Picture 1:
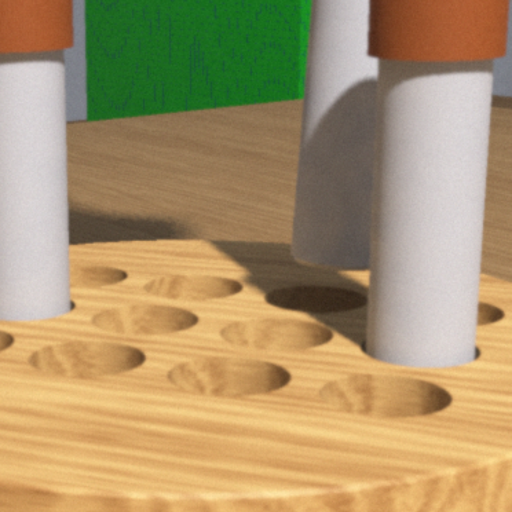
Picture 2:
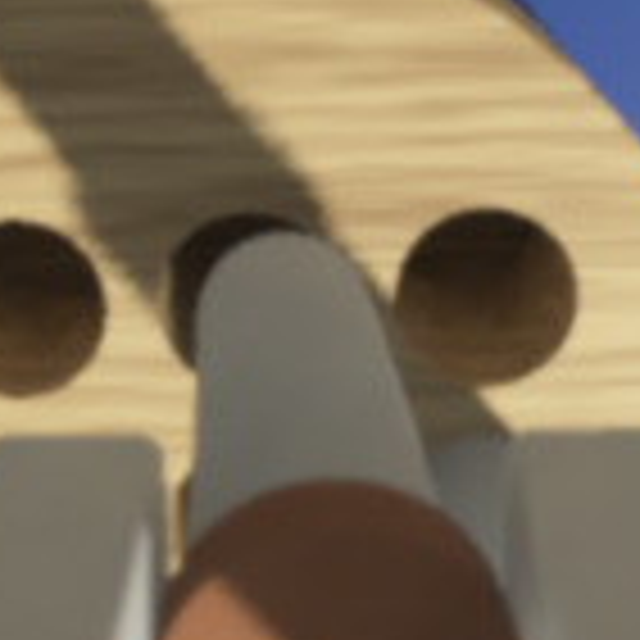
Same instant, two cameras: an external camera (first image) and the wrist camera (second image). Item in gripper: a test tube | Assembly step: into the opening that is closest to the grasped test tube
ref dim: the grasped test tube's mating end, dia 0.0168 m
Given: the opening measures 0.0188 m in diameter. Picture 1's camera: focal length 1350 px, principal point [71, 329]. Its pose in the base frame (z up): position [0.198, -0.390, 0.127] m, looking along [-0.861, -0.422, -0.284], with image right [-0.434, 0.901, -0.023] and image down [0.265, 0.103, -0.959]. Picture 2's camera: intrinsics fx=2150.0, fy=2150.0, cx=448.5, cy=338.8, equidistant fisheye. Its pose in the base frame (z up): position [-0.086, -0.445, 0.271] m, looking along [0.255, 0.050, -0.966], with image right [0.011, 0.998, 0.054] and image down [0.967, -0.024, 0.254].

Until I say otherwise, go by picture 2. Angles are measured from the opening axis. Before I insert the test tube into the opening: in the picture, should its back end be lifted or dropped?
Dropped
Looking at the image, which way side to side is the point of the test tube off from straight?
Left
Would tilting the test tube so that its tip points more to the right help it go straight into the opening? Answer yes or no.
yes
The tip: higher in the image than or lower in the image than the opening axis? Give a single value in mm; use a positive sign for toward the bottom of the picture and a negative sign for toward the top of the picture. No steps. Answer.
0
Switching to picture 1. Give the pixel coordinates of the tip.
[337, 261]
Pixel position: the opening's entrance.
[315, 298]
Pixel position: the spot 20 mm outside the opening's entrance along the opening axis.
[319, 190]
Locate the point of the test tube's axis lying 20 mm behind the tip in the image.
[347, 150]
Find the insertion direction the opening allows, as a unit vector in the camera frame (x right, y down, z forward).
[0.02, 0.96, 0.28]
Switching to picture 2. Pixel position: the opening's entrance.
[250, 303]
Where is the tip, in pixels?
[284, 316]
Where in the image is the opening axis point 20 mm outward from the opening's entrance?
[242, 356]
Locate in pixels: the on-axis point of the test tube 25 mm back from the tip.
[293, 377]
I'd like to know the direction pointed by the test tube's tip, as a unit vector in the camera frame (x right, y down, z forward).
[-0.10, -0.22, 0.97]
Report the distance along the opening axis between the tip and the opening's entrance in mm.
7 mm
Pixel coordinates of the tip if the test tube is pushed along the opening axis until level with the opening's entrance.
[286, 299]
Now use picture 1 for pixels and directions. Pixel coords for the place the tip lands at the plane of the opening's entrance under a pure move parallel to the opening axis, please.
[335, 300]
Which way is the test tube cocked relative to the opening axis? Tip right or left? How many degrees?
3.4° left
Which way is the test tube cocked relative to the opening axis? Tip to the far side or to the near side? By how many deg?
1.4° to the near side
